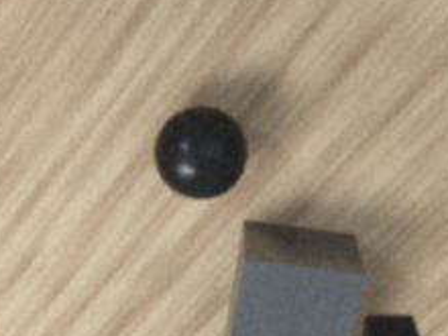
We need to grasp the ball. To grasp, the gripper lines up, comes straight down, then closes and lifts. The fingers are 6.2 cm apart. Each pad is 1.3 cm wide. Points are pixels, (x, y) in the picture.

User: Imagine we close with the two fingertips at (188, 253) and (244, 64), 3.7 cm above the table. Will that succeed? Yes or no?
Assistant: No
